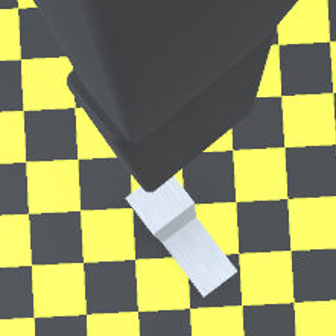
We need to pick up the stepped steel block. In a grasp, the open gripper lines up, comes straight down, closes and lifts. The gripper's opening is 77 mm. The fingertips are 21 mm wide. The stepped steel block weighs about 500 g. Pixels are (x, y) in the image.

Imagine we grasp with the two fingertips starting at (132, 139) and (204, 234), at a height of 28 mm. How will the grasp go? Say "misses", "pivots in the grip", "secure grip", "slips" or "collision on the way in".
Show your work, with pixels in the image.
Way in: clear.
The fingers overlap it by 38 mm from their tips.
Width at the pads: 25 mm
Once gripped, the pads press on it head-on.
Weight: about 500 g
Center of mass: (173, 221), 13 mm horizontally from the middle of where it's gripped
The pads can hold that.
Answer: secure grip
